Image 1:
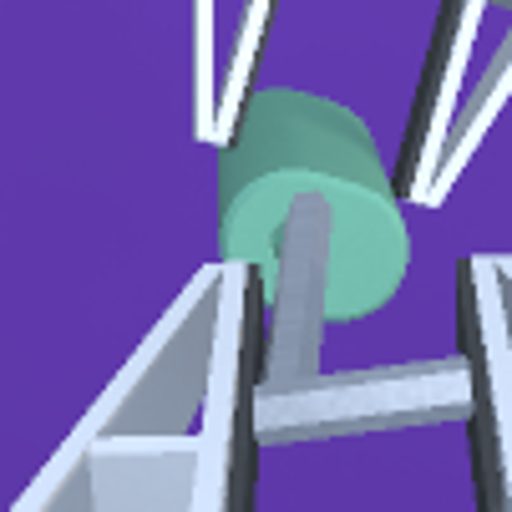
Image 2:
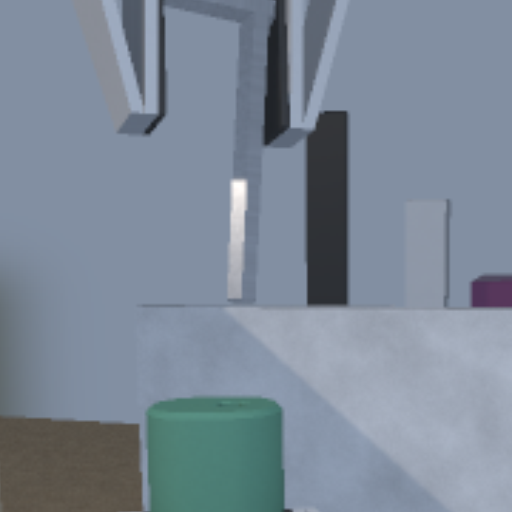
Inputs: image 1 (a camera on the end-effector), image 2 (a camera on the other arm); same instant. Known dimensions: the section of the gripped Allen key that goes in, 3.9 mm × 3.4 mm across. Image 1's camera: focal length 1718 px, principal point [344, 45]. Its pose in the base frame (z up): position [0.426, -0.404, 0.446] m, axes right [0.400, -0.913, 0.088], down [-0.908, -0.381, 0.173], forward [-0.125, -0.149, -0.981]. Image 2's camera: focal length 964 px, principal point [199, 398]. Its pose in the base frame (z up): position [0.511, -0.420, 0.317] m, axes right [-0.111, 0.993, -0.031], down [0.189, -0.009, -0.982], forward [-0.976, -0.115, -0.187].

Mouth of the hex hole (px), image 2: [230, 403]
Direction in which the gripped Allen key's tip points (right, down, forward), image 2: [-0.04, 1.00, 0.04]
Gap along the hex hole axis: 13.6 mm
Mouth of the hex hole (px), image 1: [292, 243]
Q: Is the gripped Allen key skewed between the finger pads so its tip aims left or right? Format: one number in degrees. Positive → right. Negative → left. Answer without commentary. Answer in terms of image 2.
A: -2
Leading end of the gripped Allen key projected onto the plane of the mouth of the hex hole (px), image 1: [301, 166]
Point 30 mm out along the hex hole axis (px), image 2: [224, 167]
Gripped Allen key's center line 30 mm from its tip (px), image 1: [289, 377]
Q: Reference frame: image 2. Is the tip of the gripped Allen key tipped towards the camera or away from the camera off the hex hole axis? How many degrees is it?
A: Towards, 7 degrees
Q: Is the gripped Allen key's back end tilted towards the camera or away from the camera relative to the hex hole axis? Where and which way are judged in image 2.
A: Away
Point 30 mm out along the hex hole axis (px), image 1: [312, 367]
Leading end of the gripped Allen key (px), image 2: [241, 302]
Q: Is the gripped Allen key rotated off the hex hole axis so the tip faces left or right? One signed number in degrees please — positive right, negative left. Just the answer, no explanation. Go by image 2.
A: -4
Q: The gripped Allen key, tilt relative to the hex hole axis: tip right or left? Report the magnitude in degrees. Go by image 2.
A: Left, 4 degrees
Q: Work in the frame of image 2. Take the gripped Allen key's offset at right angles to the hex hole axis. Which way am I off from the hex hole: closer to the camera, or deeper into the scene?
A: Closer to the camera.
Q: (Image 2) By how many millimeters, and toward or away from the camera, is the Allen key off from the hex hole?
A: 7.2 mm toward the camera.
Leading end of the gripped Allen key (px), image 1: [310, 209]
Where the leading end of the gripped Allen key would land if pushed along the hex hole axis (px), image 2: [243, 413]
